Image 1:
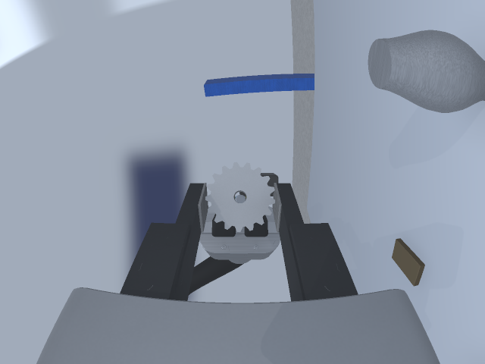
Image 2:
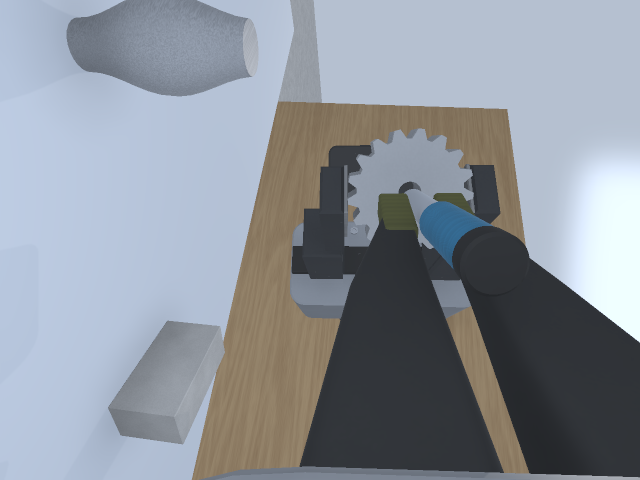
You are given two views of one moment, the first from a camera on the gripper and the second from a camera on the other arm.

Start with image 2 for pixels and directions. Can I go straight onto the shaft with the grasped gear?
No. Move the grasped gear 1.6 mm down in the image. Then slide it straight on.
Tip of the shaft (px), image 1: [240, 200]
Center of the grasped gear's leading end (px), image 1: [240, 197]
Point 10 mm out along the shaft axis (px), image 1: [240, 199]
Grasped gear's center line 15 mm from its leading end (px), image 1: [240, 196]
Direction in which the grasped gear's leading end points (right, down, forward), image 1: [0.00, 0.09, 1.00]
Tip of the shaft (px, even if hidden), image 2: [412, 200]
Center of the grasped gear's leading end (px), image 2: [409, 193]
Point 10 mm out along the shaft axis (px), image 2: [407, 196]
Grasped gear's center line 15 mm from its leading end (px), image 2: [403, 188]
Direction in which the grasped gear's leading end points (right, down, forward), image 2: [-0.07, 0.24, -0.97]
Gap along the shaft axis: 5.6 mm
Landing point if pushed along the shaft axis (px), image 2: [412, 195]
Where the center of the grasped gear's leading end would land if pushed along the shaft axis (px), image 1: [240, 197]
